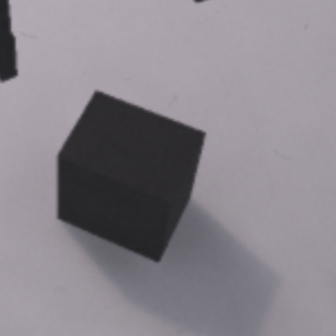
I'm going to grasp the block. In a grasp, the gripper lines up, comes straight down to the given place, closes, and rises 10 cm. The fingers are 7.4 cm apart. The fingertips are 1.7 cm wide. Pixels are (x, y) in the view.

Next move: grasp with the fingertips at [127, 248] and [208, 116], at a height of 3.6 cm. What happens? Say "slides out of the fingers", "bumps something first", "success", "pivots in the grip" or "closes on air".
success
